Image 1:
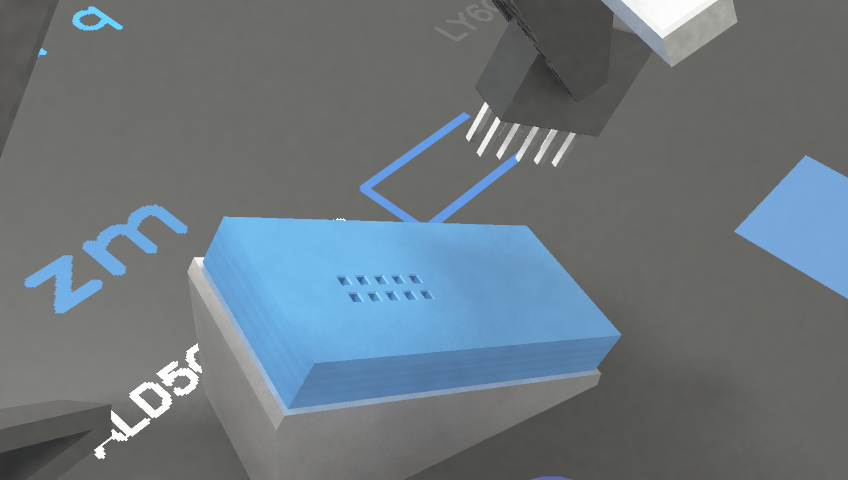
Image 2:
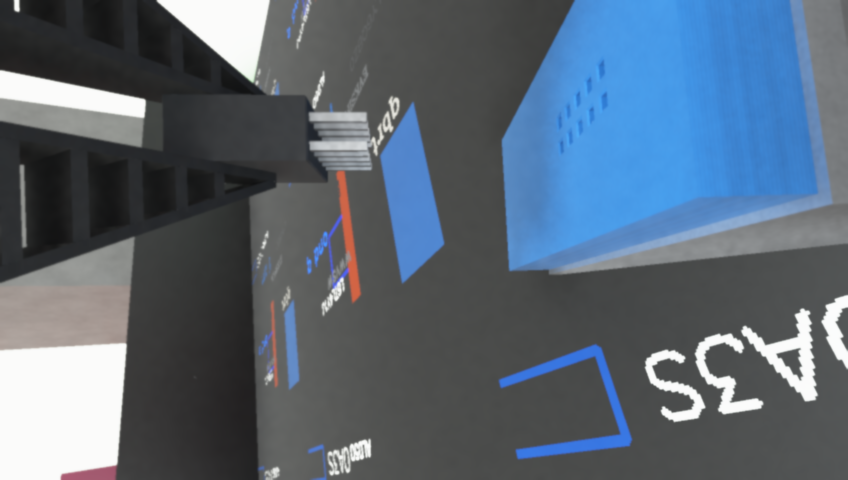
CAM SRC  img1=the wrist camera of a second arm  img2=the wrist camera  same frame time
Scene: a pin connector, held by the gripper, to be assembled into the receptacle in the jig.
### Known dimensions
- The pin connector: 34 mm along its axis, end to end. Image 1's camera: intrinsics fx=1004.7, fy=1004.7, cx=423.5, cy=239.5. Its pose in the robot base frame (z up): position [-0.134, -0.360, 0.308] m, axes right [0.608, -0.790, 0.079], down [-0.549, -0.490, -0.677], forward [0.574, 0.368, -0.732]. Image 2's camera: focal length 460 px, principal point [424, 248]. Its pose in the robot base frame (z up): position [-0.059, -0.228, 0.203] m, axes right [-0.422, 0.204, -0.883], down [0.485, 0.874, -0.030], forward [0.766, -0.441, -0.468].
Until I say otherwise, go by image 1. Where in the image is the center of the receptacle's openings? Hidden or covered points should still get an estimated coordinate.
[386, 287]
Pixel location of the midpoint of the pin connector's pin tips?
[514, 152]
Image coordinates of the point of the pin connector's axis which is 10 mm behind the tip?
[537, 113]
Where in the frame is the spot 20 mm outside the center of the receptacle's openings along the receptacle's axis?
[429, 216]
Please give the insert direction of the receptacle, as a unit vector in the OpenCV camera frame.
[-0.46, 0.75, 0.48]
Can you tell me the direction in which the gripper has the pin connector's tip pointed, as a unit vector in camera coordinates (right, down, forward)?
[-0.42, 0.75, 0.51]
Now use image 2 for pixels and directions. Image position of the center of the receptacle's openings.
[578, 112]
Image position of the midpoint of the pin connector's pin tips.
[369, 145]
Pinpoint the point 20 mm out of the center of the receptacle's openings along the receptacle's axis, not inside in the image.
[464, 115]
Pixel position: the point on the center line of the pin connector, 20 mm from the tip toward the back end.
[267, 145]
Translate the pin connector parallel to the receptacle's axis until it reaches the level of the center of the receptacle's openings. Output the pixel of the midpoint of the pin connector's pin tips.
[555, 140]
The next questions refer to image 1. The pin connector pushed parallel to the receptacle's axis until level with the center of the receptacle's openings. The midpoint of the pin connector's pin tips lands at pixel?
[430, 285]
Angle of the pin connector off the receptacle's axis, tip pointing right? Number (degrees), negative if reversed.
+1
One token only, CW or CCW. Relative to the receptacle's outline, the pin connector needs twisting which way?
CCW
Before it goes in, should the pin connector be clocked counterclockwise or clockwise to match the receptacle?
counterclockwise
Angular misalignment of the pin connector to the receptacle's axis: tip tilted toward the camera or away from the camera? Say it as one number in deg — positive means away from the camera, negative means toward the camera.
+3
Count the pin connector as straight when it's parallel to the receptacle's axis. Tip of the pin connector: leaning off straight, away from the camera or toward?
Away
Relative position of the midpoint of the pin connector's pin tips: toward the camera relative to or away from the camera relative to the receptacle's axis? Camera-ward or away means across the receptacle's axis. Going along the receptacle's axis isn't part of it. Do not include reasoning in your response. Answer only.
Away
